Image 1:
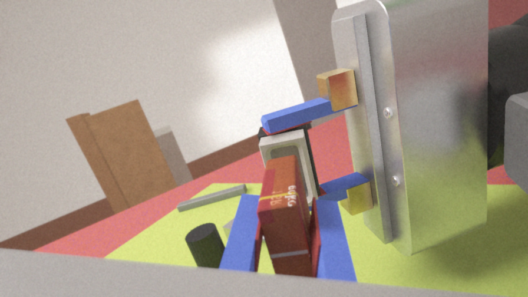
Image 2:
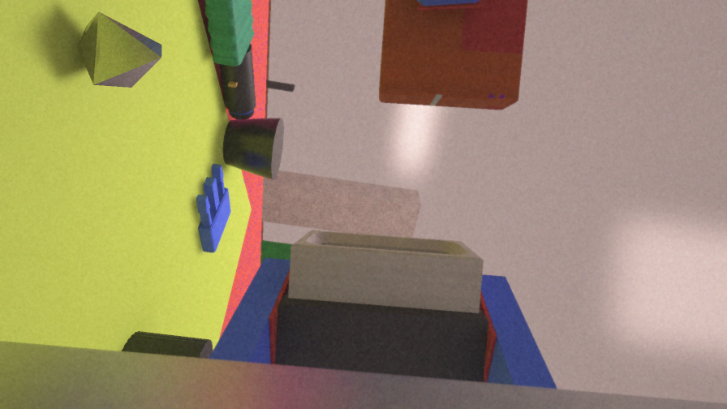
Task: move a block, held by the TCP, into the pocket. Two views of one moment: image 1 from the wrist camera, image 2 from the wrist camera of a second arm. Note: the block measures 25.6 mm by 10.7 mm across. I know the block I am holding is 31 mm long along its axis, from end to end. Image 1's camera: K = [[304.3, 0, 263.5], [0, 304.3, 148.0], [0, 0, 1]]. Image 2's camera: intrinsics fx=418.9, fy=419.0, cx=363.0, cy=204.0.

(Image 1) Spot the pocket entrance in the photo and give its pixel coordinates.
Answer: [289, 176]
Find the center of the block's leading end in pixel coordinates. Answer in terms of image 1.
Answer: [289, 189]
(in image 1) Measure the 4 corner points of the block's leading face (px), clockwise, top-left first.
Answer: [265, 159], [296, 153], [311, 216], [282, 221]
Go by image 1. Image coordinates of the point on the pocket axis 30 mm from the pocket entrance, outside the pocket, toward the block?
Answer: [288, 214]
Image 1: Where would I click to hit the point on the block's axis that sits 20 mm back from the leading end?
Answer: [288, 222]
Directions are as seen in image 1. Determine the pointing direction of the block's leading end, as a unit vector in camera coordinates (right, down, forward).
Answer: [0.09, -0.37, 0.92]
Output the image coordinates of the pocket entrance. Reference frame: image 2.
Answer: [386, 242]
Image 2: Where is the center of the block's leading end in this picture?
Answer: [444, 102]
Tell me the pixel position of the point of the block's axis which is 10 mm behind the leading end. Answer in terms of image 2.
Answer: [448, 49]
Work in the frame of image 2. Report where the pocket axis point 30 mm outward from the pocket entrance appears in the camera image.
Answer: [396, 94]
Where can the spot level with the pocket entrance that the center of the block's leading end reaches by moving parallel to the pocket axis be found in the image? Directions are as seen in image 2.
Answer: [432, 247]
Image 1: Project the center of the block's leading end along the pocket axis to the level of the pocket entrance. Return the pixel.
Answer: [290, 157]
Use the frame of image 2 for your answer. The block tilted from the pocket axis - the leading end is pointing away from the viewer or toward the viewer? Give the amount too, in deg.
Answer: 0°
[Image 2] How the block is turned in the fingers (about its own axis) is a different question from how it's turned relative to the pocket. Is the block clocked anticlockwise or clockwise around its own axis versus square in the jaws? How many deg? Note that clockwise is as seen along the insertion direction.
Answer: 16° anticlockwise
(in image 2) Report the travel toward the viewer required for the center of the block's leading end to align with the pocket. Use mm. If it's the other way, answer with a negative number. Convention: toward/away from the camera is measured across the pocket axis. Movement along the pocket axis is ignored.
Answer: -1.5
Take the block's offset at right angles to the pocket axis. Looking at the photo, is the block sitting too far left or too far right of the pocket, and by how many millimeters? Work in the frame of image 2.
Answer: Too far right, 9.4 mm
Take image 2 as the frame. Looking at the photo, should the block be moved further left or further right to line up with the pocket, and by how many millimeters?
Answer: Further left, 9.4 mm
